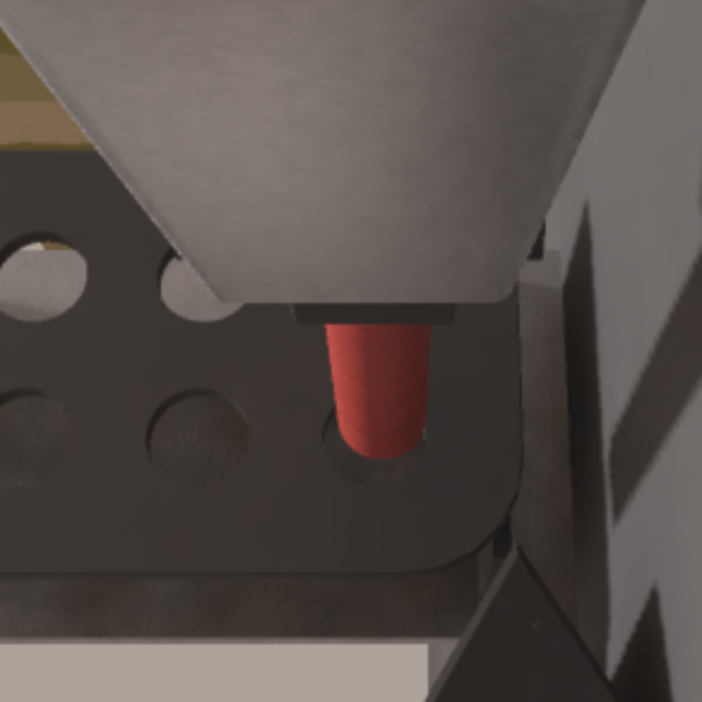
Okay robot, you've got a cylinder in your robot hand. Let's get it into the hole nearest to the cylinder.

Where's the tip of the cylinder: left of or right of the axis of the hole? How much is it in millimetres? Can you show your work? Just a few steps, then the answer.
Leading end at [382, 420], hole at [374, 436]
Gap along the axis ≈ 9.4 mm
Pushed straight in, it lands at [383, 440]
Its miss has a component of 8.8 px right
Scale that way ≈ 6.41 px/mm
Offset = 8.8 / 6.41 = 1.4 mm
So: Right, 1.4 mm
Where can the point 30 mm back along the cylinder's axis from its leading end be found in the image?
[379, 345]
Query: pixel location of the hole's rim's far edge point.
[372, 388]
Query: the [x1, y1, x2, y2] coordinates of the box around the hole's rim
[322, 388, 425, 485]
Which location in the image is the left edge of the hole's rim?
[322, 438]
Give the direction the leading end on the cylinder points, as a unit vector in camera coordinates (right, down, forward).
[0.00, 0.35, 0.94]
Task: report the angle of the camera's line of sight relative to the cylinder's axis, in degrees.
19°
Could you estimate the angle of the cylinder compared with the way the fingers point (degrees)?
0°
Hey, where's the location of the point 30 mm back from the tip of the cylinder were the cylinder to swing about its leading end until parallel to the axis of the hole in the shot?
[379, 344]
